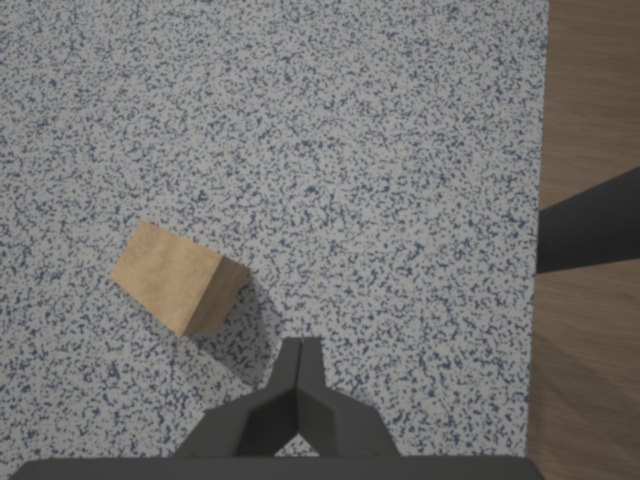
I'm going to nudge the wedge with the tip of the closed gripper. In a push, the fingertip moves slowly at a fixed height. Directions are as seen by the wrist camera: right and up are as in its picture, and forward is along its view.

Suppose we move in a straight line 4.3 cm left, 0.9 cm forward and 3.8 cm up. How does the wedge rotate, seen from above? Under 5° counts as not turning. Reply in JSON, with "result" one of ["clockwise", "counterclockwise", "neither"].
{"result": "counterclockwise"}

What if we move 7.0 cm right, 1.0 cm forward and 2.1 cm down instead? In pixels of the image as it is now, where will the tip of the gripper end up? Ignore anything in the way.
(472, 399)

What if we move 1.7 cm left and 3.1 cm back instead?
(235, 402)

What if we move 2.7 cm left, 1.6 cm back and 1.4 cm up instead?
(218, 336)

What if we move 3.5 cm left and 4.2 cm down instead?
(210, 469)

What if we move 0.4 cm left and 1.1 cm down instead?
(292, 386)

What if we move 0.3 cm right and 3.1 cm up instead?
(310, 277)
